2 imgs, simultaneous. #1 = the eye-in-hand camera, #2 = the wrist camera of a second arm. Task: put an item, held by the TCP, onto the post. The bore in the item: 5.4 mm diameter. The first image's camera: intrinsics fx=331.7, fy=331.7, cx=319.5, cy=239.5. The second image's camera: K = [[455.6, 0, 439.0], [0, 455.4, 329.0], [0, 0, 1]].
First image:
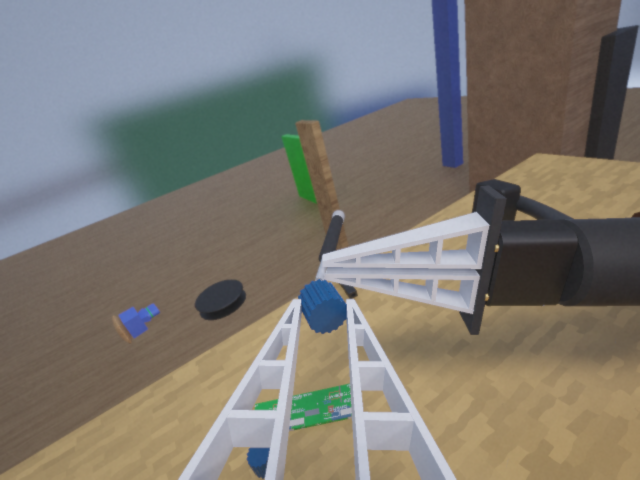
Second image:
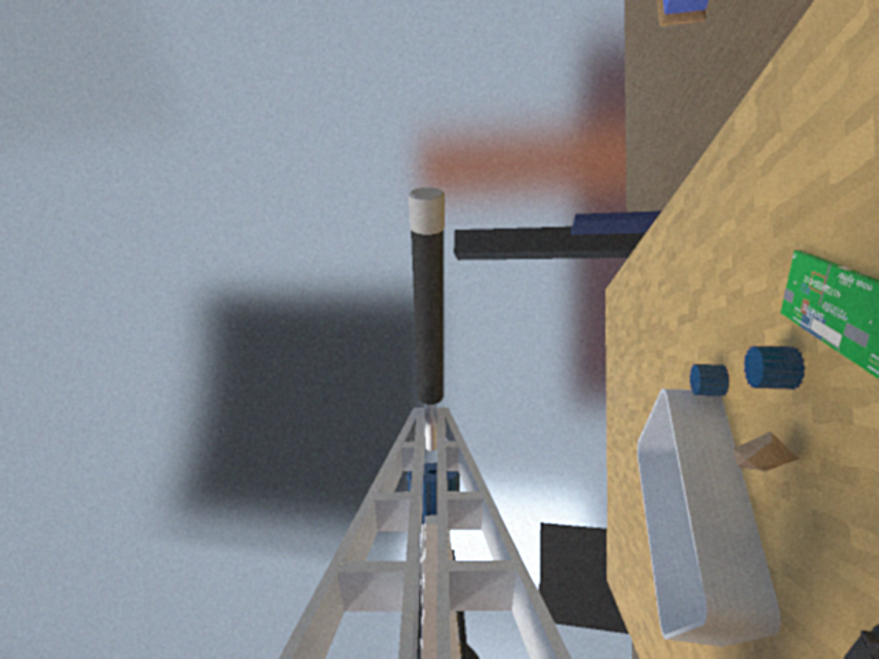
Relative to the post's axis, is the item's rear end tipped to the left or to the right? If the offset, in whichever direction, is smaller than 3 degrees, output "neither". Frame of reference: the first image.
Right

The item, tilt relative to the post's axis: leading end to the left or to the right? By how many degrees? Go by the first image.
28.6 degrees left

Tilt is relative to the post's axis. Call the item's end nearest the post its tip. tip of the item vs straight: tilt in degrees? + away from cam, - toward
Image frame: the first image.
+7.8°

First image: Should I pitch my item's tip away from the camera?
No.
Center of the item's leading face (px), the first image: [316, 296]
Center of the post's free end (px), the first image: [319, 281]
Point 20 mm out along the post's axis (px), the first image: [313, 301]
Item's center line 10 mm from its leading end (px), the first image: [323, 306]
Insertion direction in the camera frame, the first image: [0.16, -0.44, 0.88]
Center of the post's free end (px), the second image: [431, 446]
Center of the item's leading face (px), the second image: [433, 471]
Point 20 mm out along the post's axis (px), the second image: [432, 477]
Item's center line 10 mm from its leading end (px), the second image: [434, 494]
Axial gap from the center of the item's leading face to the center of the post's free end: 14.6 mm
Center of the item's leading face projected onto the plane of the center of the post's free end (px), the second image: [433, 448]
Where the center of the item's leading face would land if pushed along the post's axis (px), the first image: [320, 282]
